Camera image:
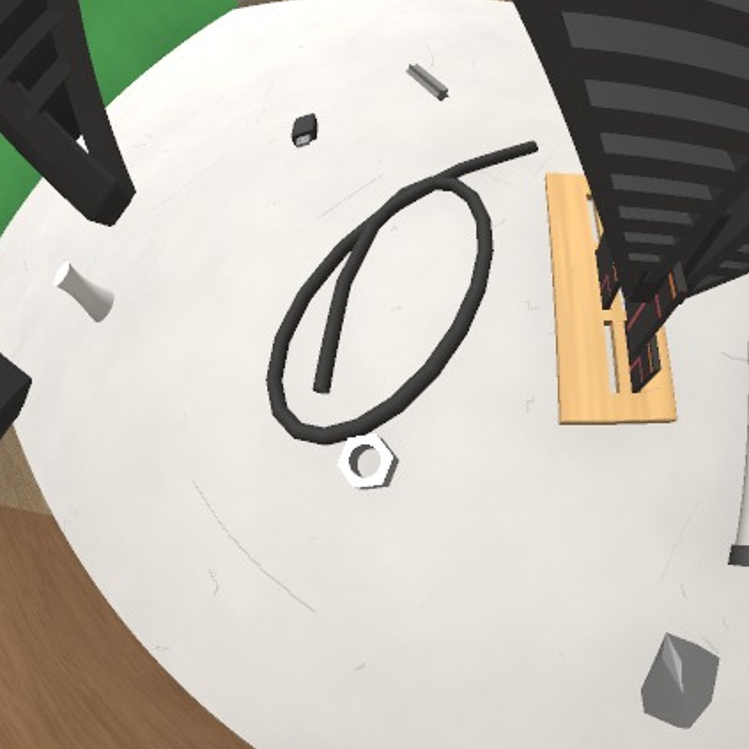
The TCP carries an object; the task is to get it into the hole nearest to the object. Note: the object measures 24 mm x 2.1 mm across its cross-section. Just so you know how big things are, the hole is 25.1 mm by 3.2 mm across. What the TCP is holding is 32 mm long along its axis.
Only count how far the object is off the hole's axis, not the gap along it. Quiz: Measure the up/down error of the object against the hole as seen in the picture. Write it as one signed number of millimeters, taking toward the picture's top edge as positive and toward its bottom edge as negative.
+2.3 mm
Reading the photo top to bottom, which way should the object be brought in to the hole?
Toward the bottom
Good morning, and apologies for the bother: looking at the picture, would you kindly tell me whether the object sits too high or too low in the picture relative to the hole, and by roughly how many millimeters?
Too high, by 2.3 mm
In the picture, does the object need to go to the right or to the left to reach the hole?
It needs to go to the right.
